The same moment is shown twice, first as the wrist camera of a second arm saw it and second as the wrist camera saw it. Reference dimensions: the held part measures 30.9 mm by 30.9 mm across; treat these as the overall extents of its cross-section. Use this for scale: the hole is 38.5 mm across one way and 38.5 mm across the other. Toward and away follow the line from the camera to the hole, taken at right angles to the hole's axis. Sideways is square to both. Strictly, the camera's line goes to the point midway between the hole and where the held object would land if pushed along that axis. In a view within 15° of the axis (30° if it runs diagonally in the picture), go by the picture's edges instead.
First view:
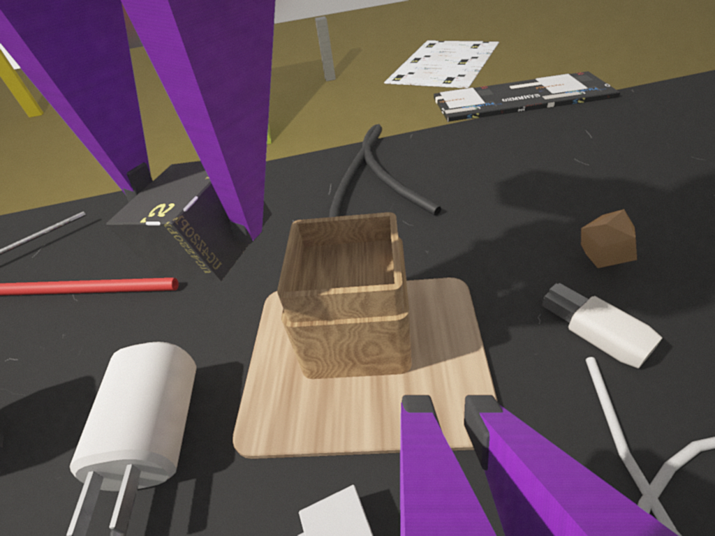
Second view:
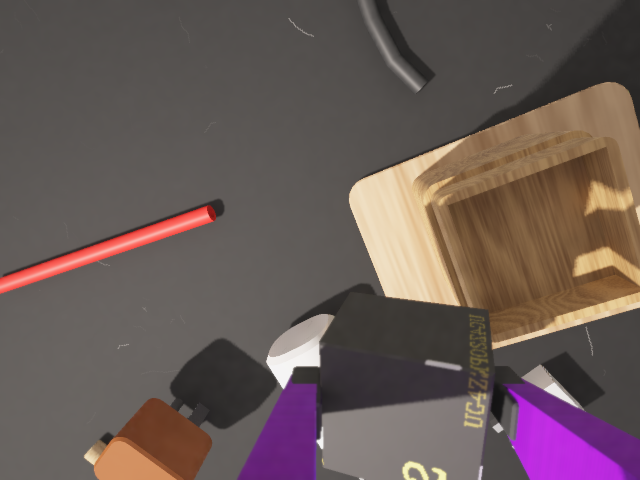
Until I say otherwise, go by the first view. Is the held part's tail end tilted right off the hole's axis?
No
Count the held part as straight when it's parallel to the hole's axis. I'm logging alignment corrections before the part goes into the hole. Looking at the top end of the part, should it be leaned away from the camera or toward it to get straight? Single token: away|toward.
toward
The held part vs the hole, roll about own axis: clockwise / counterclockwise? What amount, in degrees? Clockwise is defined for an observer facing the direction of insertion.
22° clockwise
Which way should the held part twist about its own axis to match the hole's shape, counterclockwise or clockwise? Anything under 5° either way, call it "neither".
Counterclockwise
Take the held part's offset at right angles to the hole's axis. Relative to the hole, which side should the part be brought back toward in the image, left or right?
Right
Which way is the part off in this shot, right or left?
It's off to the left.
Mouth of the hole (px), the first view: (341, 250)
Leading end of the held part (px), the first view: (215, 245)
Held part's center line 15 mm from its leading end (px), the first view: (188, 211)
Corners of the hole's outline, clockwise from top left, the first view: (297, 223), (389, 215), (394, 284), (283, 292)
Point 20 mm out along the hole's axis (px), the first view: (332, 207)
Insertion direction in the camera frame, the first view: [0.11, 0.72, 0.69]
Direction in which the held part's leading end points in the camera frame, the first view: [0.33, 0.68, 0.65]
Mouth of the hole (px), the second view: (545, 247)
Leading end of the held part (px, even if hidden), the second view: (412, 356)
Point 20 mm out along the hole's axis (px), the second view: (587, 271)
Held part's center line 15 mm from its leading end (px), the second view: (403, 397)
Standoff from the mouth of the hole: 15.6 mm
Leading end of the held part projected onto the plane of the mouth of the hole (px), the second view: (407, 328)
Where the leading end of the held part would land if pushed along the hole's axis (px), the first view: (231, 277)
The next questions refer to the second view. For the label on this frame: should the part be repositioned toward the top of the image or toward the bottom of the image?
Top
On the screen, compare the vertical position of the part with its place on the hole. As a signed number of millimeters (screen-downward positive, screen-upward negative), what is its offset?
+24.5 mm
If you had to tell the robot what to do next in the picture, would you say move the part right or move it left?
I'd say move it right.
